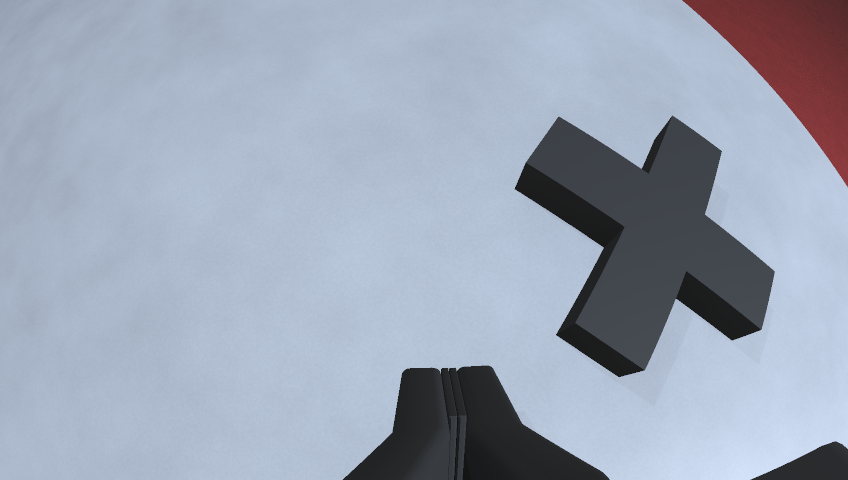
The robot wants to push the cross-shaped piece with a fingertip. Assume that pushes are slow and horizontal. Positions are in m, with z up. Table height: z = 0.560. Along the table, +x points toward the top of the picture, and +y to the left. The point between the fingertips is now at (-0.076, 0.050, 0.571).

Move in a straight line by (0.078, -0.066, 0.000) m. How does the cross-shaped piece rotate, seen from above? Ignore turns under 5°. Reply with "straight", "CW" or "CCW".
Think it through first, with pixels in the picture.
The push goes from (447, 403) to (624, 162).
In the picture, it goes mostly up.
The center of mass is at (655, 230). Projected to the push's height, it's at (660, 227).
The push's line passes left of the center of mass.
Pushing up, left of the center of mass, turns it clockwise.
Answer: CW

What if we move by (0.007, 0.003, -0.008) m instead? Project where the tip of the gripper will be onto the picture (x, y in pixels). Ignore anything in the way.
(433, 380)
